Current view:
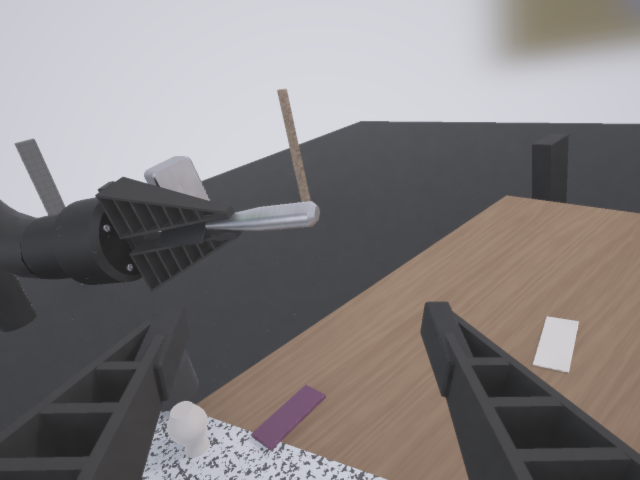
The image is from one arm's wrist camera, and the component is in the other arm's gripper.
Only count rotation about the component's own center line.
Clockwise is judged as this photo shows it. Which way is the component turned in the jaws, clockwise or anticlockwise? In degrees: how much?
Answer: Anticlockwise, 27 degrees

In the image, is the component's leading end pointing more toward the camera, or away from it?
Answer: Toward

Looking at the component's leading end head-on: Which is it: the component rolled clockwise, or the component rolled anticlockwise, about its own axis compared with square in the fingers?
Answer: Anticlockwise
